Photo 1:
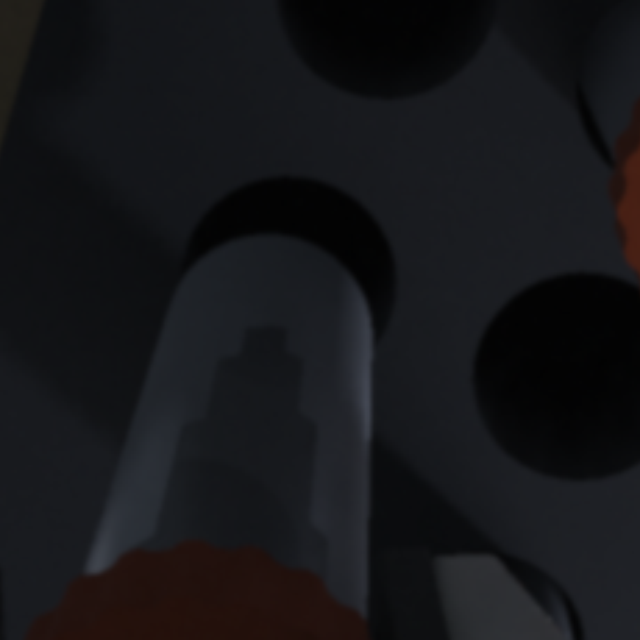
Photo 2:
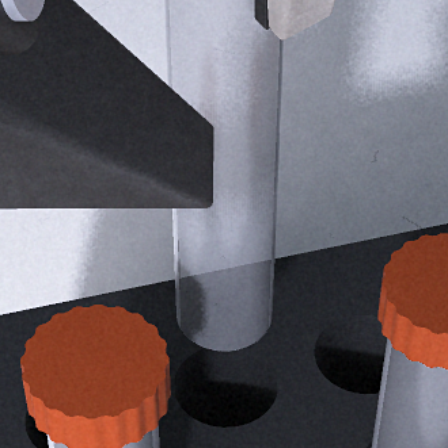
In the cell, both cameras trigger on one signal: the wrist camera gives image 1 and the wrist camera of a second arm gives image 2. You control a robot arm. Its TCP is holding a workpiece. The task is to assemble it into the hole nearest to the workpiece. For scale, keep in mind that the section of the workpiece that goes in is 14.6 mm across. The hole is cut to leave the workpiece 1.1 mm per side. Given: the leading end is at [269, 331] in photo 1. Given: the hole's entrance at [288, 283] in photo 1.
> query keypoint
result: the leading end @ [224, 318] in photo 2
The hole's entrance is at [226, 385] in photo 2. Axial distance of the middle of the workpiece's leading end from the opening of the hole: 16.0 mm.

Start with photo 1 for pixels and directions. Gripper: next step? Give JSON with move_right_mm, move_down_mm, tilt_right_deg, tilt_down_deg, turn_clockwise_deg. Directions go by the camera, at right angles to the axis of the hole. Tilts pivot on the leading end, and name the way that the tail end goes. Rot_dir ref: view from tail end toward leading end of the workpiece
{"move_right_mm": 0.8, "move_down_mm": 0.2, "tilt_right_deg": 0, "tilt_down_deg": 0, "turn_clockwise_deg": 0}
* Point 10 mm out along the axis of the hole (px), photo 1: [283, 314]
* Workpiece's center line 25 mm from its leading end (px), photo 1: [252, 431]
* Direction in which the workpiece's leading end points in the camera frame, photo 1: [0.06, -0.26, 0.96]
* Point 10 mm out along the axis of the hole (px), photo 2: [226, 346]
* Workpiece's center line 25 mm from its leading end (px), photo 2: [224, 203]
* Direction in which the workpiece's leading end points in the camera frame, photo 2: [-0.08, 0.60, 0.80]
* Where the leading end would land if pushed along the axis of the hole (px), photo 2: [224, 381]
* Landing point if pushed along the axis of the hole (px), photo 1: [277, 280]
